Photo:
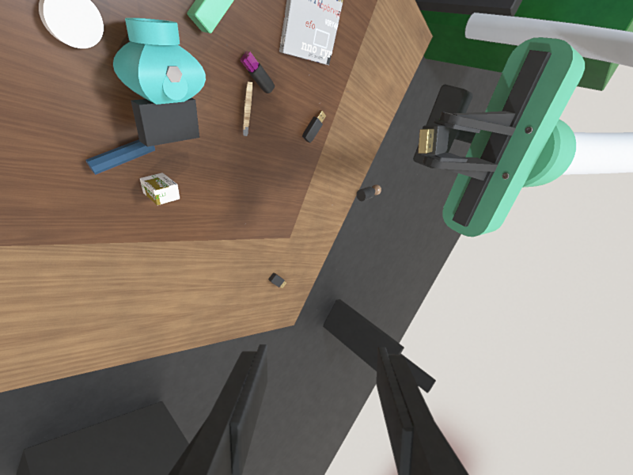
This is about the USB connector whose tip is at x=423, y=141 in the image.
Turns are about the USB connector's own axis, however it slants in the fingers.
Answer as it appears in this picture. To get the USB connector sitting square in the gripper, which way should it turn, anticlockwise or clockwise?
Clockwise
